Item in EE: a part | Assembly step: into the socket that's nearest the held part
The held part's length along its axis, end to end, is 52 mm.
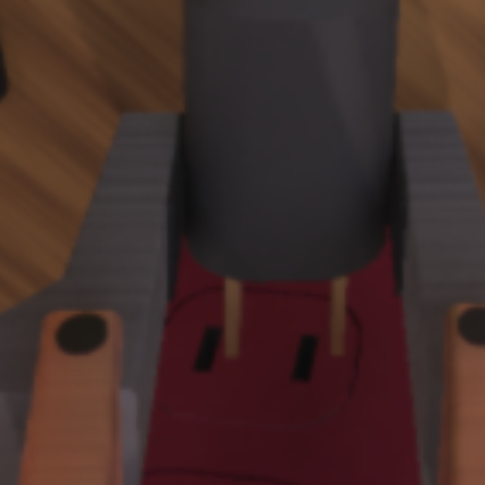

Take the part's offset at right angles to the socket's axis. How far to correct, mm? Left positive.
4 mm

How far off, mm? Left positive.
-4 mm

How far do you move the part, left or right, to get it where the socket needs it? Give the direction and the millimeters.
4 mm left

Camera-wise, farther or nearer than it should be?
Nearer

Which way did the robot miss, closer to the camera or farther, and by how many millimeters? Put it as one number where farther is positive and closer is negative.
-4 mm

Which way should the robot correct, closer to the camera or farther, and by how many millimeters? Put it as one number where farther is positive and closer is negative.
+4 mm

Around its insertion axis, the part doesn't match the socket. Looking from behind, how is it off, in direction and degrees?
Counter-clockwise by 10°

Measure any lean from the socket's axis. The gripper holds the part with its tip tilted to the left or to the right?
The tip is tilted to the left.

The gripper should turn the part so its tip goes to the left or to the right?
So the tip goes to the right.

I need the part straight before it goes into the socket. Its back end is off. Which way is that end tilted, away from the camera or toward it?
Away from the camera.

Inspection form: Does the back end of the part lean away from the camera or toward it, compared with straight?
The back end leans 3° away from the camera.

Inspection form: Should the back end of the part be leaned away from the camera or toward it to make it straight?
The back end should be leaned 3° toward the camera.
